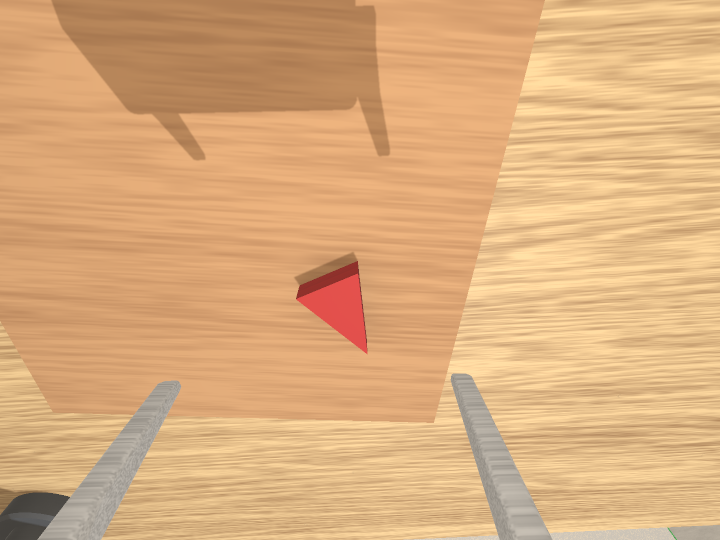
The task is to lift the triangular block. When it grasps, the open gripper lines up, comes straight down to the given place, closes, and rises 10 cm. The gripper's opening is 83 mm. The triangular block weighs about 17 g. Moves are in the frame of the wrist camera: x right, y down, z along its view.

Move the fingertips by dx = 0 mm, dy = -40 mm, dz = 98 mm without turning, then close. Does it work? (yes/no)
no
